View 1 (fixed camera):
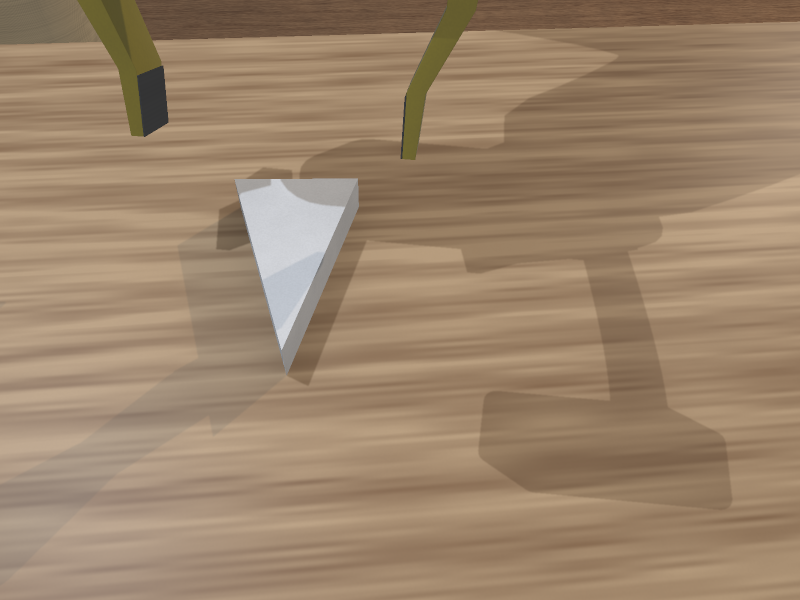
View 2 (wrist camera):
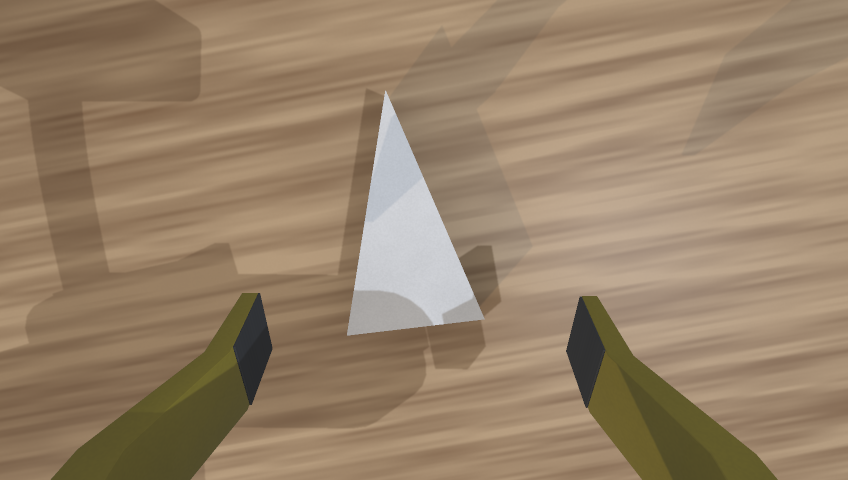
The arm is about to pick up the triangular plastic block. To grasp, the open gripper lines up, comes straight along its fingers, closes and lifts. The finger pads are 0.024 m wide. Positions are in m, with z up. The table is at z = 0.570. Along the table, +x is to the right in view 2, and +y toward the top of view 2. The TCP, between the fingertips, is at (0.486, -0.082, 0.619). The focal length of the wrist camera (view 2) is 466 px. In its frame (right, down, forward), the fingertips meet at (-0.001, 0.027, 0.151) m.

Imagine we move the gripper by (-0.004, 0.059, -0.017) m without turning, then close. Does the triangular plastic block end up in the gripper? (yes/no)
no
